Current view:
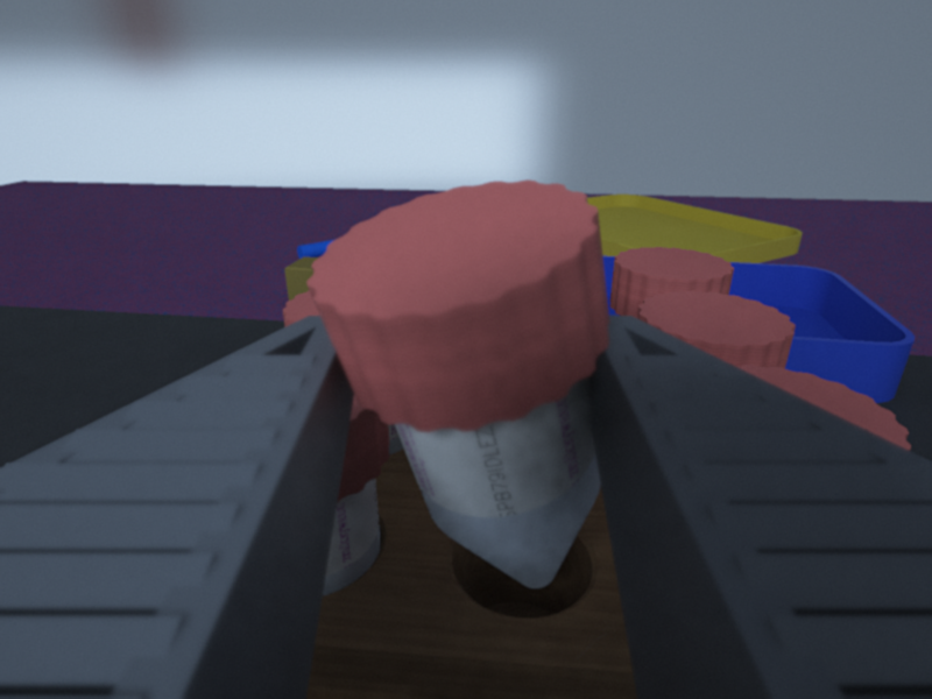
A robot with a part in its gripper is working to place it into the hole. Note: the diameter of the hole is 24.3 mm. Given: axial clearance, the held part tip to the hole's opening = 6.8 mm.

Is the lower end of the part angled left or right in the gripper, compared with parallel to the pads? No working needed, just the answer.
Right
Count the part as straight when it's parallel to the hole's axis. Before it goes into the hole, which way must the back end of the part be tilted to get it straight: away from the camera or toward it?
The back end must be tilted 11° away from the camera.
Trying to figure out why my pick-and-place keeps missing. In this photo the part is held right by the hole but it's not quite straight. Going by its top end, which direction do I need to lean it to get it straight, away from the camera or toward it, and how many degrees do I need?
Away from the camera, 11°
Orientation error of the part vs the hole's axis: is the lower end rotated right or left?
Right
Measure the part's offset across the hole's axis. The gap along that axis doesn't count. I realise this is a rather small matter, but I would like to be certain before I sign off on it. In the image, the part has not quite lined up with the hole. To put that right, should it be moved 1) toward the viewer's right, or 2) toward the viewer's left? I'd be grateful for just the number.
2
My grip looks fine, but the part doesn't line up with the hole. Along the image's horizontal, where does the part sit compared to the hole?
To the right of it.
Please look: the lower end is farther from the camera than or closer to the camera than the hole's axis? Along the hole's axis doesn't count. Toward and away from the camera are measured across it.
Closer
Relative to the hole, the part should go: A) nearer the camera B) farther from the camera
B
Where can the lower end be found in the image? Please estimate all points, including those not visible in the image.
[536, 570]
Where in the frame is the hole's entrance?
[521, 555]
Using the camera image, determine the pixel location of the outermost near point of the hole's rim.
[517, 613]
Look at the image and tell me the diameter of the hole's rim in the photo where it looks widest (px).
141 px
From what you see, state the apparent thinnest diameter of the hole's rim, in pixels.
104 px
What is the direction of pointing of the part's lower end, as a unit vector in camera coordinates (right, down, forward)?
[0.22, 0.81, 0.55]
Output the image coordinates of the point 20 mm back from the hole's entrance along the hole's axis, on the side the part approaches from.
[526, 460]
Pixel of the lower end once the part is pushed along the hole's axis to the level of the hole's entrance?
[534, 602]
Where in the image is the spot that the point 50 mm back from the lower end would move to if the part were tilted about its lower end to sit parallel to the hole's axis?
[557, 253]
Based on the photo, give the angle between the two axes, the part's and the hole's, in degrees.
16°
